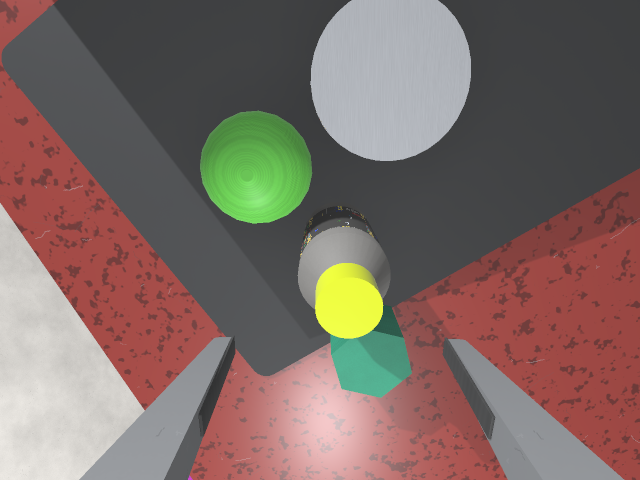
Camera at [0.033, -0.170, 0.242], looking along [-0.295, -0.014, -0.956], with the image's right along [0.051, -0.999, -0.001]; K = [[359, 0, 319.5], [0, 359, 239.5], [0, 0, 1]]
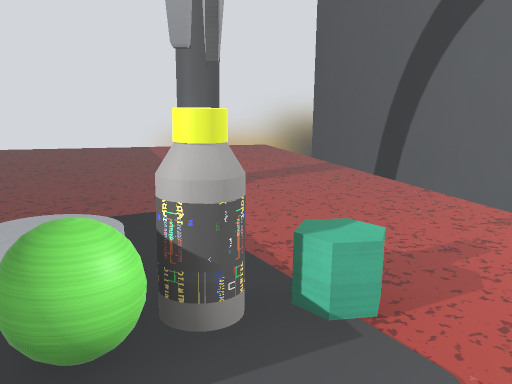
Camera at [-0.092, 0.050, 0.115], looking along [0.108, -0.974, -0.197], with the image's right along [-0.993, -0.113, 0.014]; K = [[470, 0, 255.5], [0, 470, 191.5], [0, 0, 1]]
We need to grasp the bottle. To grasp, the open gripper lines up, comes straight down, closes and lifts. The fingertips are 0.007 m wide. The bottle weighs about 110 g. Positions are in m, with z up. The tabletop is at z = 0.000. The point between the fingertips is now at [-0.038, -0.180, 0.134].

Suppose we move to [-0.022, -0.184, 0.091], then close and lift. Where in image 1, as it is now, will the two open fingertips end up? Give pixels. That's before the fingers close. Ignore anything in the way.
[265, 260] and [425, 261]

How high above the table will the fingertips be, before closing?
0.091 m

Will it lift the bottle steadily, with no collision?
No
